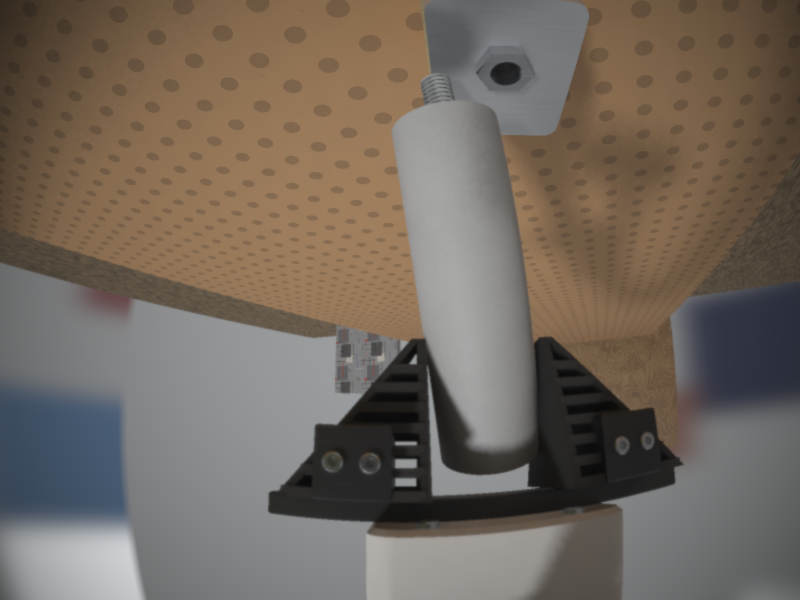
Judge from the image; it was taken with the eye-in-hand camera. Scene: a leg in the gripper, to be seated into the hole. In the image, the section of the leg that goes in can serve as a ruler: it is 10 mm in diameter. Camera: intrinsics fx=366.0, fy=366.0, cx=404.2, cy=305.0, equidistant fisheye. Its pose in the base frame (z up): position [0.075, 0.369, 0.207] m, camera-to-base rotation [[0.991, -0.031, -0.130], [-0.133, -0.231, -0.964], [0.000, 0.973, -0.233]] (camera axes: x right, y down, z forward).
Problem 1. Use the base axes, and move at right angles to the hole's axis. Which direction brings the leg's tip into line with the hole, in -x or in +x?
+x

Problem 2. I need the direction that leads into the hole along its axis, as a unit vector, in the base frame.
[0.00, 0.00, -1.00]

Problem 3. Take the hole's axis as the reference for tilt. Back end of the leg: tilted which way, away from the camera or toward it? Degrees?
Away from the camera, 16°

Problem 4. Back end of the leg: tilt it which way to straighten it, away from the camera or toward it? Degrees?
Toward the camera, 16°

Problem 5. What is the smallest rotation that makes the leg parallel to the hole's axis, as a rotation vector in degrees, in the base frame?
[-15, -6, 0]

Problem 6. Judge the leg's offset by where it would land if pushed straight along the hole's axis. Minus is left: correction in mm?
23.3 mm

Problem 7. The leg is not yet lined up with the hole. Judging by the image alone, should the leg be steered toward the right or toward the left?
Toward the right

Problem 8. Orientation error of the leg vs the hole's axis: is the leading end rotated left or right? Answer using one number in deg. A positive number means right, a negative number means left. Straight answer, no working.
-4

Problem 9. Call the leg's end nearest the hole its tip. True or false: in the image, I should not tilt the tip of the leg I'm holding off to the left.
True
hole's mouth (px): (506, 74)
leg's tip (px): (435, 81)
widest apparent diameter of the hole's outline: 32 px
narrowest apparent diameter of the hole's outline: 23 px
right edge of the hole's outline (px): (522, 72)
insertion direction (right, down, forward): [0.00, -0.97, 0.23]
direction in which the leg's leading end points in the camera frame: [-0.14, -0.99, -0.01]
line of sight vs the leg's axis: 57°
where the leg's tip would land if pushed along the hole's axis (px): (434, 77)
